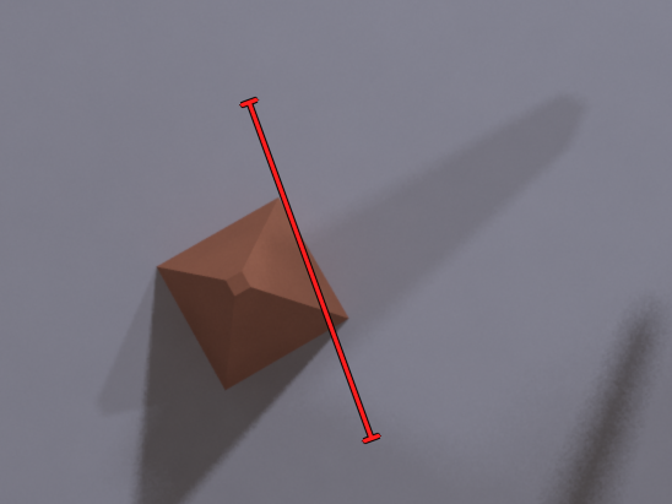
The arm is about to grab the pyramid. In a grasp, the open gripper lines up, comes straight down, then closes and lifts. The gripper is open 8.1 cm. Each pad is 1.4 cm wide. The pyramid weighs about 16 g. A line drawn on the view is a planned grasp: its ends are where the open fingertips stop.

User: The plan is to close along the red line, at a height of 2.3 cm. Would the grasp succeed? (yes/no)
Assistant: no
